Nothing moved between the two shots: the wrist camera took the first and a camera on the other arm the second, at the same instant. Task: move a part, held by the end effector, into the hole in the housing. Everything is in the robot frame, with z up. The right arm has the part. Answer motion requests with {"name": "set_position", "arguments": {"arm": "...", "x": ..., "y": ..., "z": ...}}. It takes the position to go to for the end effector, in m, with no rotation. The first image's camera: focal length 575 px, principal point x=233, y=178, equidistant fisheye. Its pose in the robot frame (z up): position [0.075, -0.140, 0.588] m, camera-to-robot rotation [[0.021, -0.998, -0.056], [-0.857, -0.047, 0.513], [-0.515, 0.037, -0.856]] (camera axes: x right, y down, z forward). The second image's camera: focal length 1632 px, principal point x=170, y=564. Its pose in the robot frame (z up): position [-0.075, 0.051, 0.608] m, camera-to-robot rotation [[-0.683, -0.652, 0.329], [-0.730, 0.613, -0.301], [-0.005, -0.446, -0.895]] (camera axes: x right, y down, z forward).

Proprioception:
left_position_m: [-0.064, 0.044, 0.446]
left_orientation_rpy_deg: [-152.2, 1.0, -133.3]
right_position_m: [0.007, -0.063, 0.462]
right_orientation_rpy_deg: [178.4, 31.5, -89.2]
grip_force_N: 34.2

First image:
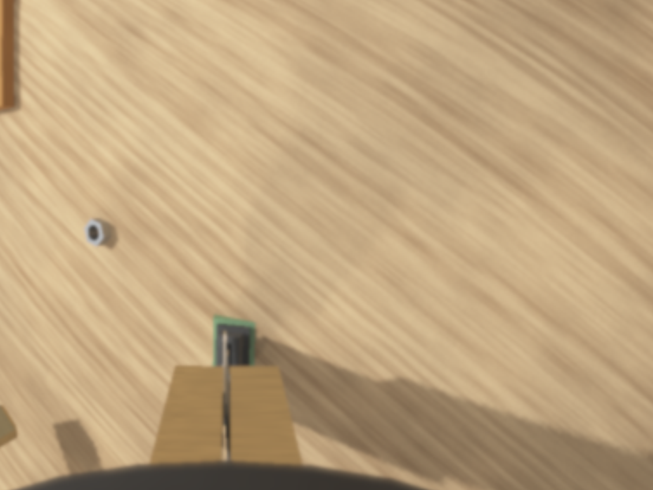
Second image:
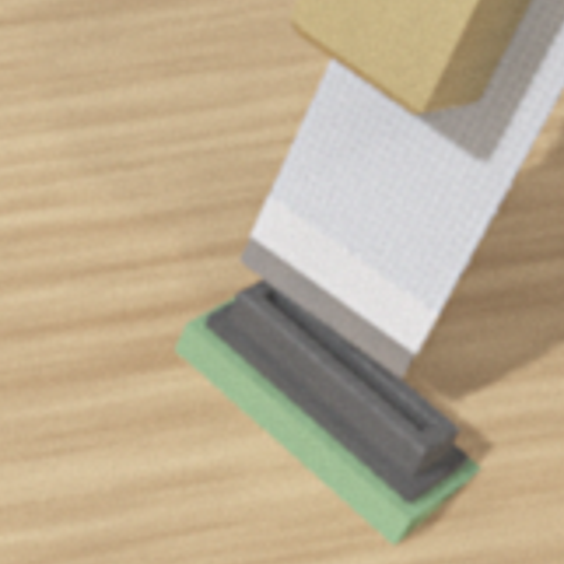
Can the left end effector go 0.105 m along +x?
{"name": "set_position", "arguments": {"arm": "left", "x": 0.041, "y": 0.044, "z": 0.446}}
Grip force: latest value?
34.2 N
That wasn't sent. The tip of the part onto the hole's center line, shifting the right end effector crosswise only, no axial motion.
{"name": "set_position", "arguments": {"arm": "right", "x": 0.001, "y": -0.063, "z": 0.462}}
